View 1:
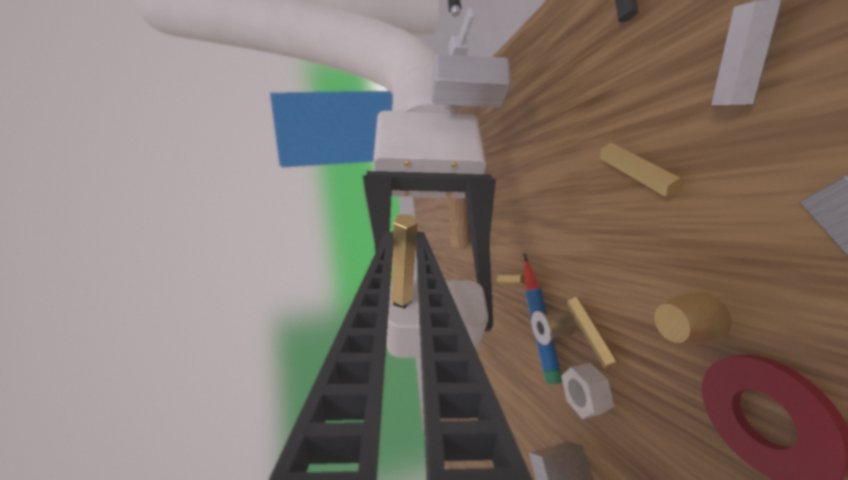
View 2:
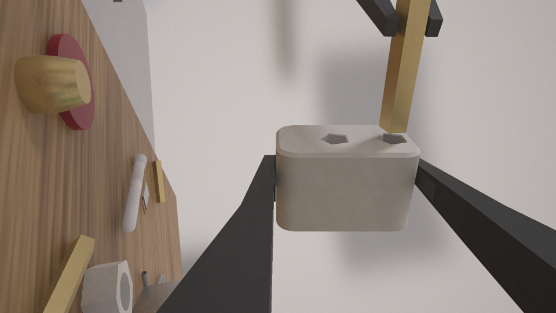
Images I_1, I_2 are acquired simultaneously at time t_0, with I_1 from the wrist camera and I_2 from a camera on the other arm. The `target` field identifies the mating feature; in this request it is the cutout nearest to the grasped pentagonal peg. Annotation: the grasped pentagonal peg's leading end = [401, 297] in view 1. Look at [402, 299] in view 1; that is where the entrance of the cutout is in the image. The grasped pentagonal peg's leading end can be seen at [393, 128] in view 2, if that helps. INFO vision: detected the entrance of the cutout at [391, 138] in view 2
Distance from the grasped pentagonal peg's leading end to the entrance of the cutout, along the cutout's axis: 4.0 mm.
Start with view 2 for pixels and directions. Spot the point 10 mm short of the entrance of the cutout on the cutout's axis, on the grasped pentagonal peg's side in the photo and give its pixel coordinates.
[395, 114]
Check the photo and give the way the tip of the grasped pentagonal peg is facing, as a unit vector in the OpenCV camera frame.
[0.02, 0.85, 0.53]
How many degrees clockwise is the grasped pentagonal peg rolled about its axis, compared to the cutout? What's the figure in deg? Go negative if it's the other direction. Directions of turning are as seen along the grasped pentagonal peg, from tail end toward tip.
+14
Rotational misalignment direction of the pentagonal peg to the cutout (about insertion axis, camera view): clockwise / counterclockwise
clockwise
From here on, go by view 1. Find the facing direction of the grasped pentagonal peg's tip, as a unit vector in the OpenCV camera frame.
[-0.07, 0.77, 0.63]
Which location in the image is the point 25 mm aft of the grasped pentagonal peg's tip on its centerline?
[403, 264]
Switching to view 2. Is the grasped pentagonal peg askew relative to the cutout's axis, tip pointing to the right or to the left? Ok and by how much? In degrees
1° left
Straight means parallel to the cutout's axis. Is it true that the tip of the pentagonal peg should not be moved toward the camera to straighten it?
No
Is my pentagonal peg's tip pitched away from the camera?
Yes.
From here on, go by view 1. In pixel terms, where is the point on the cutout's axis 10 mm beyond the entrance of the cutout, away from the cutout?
[402, 289]
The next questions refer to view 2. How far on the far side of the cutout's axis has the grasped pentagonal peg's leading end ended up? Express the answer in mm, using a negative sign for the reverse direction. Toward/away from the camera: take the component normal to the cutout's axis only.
+2
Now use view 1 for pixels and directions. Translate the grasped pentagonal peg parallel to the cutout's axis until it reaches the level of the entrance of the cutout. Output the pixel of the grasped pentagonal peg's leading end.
[401, 302]
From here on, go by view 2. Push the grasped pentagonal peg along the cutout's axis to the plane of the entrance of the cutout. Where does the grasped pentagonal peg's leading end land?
[392, 137]
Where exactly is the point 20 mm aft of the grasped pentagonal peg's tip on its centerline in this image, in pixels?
[401, 80]
